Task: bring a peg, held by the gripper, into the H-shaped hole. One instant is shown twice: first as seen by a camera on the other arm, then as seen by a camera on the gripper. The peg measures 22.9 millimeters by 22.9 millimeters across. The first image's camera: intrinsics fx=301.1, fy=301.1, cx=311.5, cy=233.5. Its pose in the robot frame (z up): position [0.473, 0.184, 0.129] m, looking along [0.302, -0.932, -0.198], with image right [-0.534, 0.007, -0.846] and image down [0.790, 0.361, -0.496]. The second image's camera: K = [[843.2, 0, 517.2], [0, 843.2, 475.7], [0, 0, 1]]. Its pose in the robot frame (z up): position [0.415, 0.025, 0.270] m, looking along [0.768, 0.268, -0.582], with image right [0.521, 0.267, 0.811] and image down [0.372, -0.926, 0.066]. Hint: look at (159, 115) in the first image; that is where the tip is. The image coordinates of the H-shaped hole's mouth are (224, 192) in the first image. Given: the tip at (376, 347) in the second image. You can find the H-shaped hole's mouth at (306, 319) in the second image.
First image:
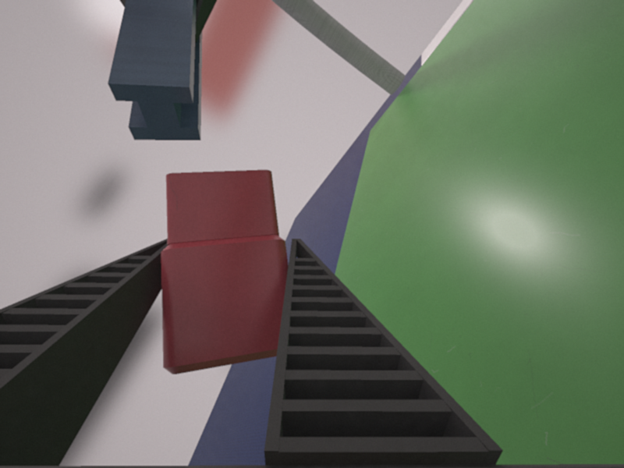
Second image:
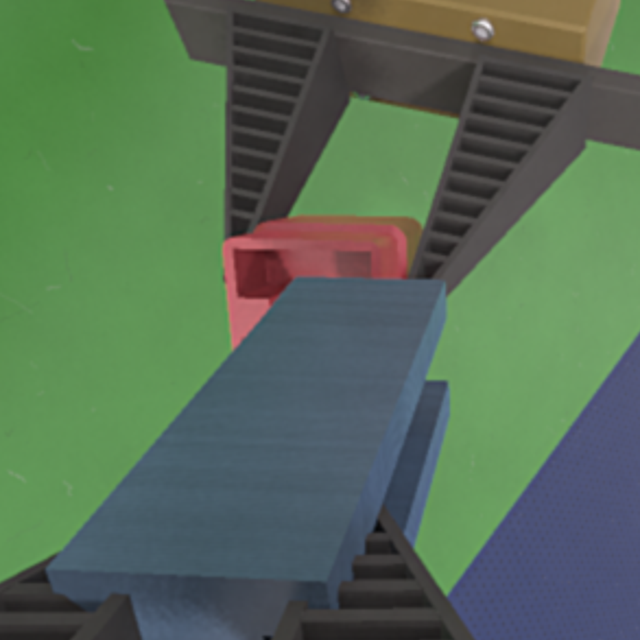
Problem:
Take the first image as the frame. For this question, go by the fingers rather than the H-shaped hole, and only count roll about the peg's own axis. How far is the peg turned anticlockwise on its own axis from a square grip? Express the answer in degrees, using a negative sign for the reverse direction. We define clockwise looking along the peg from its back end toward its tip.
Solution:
1
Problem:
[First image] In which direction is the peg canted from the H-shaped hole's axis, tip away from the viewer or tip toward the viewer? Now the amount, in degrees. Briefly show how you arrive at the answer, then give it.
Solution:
Tip at (159, 115)
50 mm back along its center line: (168, 29)
If it were straight, that would be at (157, 2)
The difference has a component of 23.2 px away from the viewer
At about 2.38 px/mm, that's 23.2 / 2.38 = 9.7 mm
Its back end leans asin(9.7 / 50) = 11° that way, so its tip points toward the viewer
=> 11° toward
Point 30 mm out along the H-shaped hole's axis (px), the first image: (218, 114)
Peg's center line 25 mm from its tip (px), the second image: (339, 422)
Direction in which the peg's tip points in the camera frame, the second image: [0.06, -0.53, 0.85]
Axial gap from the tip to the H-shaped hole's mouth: 28.8 mm
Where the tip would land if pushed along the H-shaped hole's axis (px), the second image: (404, 317)
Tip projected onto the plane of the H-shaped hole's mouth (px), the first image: (161, 194)
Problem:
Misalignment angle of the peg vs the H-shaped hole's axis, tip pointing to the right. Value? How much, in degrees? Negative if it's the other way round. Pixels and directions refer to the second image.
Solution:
2
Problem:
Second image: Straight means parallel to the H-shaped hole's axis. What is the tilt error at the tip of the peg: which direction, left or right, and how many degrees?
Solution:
Right, 2°
